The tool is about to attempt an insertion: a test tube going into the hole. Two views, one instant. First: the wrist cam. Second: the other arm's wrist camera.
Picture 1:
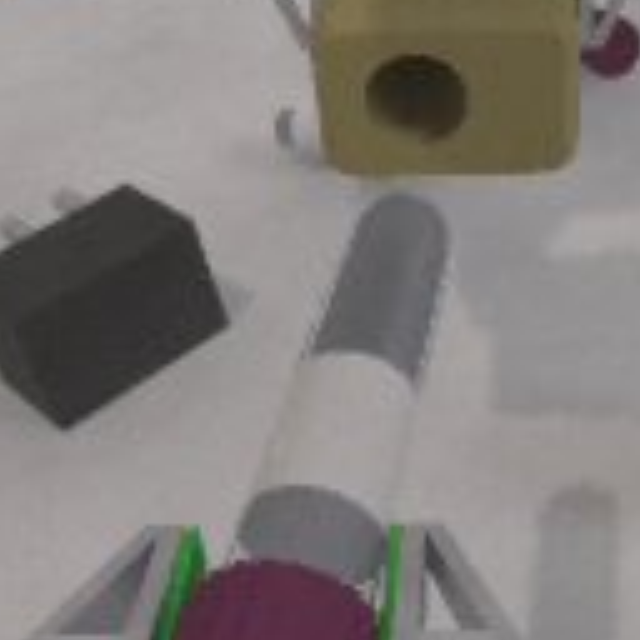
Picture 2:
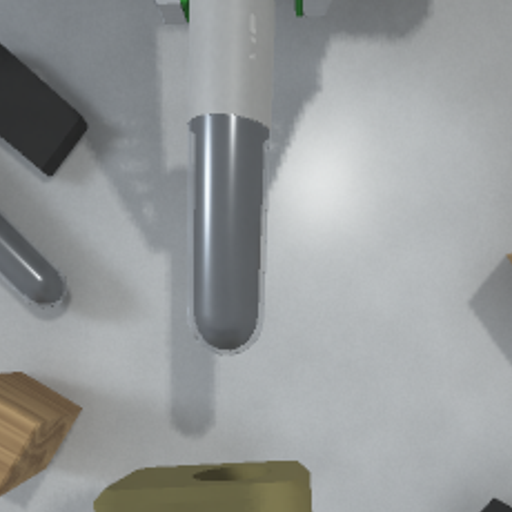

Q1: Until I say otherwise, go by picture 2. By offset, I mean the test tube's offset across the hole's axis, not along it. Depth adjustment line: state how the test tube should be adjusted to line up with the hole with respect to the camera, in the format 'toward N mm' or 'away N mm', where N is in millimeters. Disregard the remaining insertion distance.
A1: toward 3 mm

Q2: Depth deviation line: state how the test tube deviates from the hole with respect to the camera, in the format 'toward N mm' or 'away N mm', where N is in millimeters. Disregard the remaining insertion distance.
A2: away 3 mm

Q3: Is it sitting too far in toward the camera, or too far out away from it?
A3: Too far out away from it

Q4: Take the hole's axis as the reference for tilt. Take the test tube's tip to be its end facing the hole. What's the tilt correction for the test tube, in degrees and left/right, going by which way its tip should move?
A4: 5.6° right

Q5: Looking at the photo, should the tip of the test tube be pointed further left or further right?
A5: It should be pointed further right.

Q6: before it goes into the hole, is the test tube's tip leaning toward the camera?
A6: no

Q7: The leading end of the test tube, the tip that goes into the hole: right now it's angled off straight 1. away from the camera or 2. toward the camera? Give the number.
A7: 1
